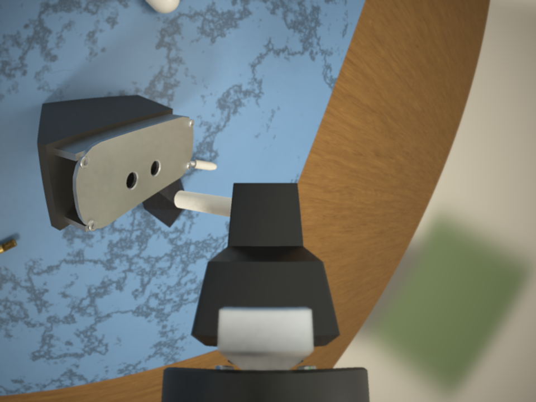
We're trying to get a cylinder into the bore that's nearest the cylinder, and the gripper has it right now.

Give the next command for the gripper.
Swing the cylinder's rear end 5° toward the bottom of the picture and 14° further from the camera, pivoting on its leading end. Shift the cylinder 0.0022 m toward the top of the picture and 0.0032 m nearer to the camera. Then push it straight in.
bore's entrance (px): (132, 180)
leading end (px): (178, 198)
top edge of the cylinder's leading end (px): (180, 192)
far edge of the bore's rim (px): (137, 182)
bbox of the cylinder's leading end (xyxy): [174, 192, 183, 205]
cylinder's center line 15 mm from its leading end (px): (203, 203)
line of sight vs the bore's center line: 53°
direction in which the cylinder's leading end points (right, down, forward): [-0.90, -0.13, 0.41]
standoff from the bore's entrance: 0.0275 m
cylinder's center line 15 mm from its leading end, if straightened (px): (206, 206)
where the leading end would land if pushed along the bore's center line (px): (134, 185)
